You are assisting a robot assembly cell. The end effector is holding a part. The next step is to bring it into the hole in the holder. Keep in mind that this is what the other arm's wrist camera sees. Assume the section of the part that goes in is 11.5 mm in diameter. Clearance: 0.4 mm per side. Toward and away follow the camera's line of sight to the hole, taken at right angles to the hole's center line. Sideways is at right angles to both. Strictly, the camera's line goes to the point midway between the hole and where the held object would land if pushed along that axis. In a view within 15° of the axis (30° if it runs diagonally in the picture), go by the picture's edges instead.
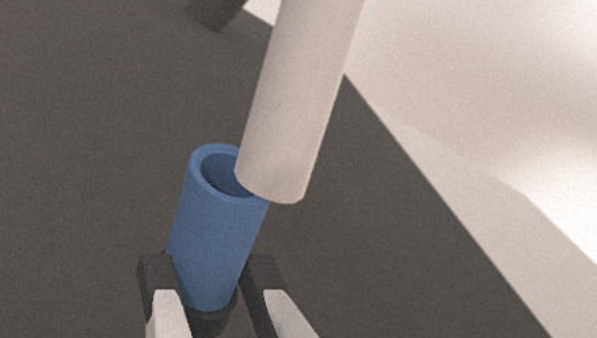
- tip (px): [266, 186]
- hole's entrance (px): [231, 170]
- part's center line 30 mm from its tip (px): [313, 28]
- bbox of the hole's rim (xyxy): [201, 149, 262, 193]
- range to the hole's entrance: 11.0 cm
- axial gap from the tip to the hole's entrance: 0.0086 m
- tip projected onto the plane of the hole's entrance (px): [254, 216]
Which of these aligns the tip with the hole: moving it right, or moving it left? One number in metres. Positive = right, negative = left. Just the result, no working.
-0.0065
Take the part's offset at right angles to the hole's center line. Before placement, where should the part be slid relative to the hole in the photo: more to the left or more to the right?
It should be slid more to the left.
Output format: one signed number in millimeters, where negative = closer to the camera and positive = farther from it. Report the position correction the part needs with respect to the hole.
9.5
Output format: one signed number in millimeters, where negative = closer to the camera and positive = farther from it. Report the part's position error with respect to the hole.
-9.5
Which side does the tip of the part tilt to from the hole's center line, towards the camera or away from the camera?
towards
